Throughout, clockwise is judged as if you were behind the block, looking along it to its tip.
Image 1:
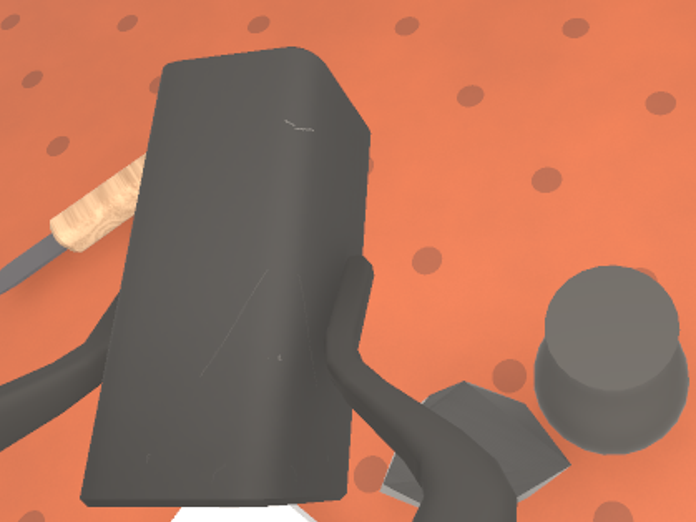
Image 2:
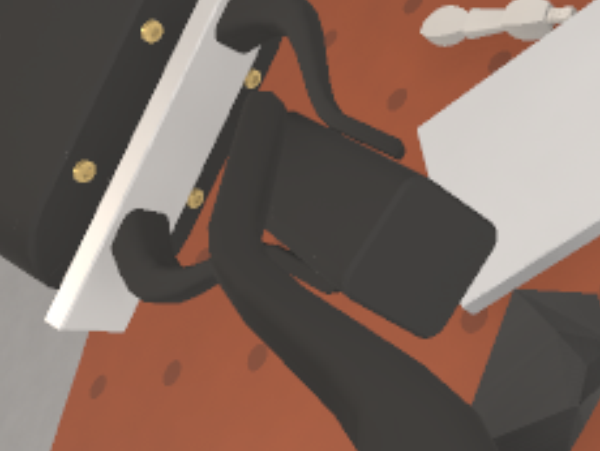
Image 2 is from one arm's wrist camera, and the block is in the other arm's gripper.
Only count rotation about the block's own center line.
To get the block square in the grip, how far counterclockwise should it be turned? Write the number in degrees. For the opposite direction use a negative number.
-9.1
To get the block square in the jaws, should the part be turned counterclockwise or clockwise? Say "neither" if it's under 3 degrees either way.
clockwise
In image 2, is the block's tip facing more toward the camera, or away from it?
toward
